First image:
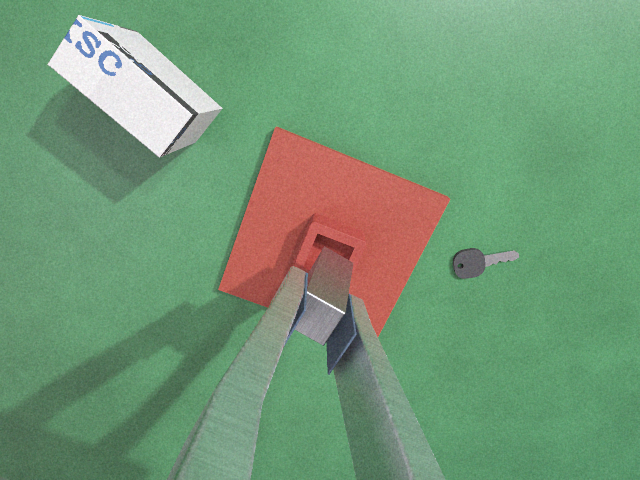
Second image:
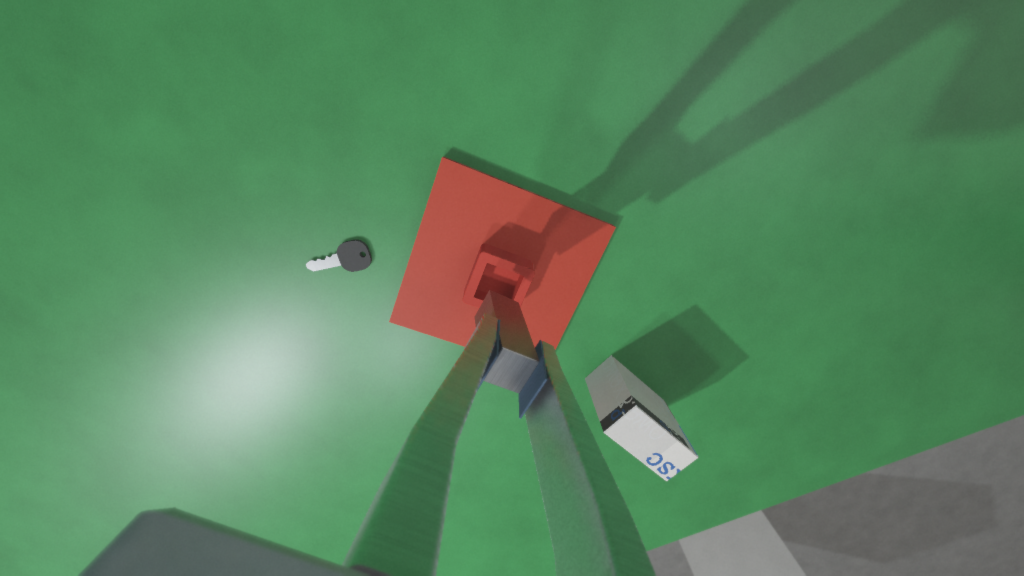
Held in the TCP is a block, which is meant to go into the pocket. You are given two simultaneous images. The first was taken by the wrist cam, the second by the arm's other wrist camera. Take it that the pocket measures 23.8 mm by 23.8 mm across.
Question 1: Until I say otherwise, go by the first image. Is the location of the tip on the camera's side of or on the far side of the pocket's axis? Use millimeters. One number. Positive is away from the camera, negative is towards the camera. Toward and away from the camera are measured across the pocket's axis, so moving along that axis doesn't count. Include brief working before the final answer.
The first image: tip at (330, 267), pocket at (328, 257)
The second image: tip at (496, 309), pocket at (498, 286)
Let g be the gap along the axis, d the offset away from the first image's camera, and s the offset to the right in the first image
s ≈ 1.3 mm
In the first image it looks 5.4 mm out along the axis: 0.38 g + 0.92 d - 0.01 s = 5.4
In the second image it looks 12.5 mm out along the axis: 0.36 g - 0.93 d = 12.5
Solving: g = 24.2 mm, d = -4.1 mm
So: -4.1
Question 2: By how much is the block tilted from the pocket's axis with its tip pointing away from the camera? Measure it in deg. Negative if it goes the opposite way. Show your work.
If it were straight, the block would be seen about 24° from end-on
It's seen about 22° from end-on
Its rear end leans 24 - 22 = 2° towards the camera, so its tip points away from the camera
So: 2
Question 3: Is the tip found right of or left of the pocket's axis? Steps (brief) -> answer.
Tip at (330, 267), pocket at (328, 257)
Gap along the axis ≈ 23.8 mm
Pushed straight in, it lands at (330, 251)
Its miss has a component of 2.1 px right
Scale that way ≈ 1.67 px/mm
Offset = 2.1 / 1.67 = 1.3 mm
So: right
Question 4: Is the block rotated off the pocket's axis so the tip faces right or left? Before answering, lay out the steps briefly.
Tip at (330, 267)
50 mm back along its center line: (318, 309)
If it were straight, that would be at (330, 314)
The difference has a component of 12.5 px left
At about 2.32 px/mm, that's 12.5 / 2.32 = 5.4 mm
Its rear end leans asin(5.4 / 50) = 6° that way, so its tip points right
So: right
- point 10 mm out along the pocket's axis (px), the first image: (328, 264)
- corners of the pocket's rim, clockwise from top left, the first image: (317, 233), (354, 247), (339, 281), (303, 267)
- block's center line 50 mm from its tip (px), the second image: (508, 359)
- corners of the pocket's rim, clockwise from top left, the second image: (487, 262), (524, 276), (509, 309), (473, 297)
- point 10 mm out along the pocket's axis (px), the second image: (498, 293)
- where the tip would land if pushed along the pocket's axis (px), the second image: (496, 293)
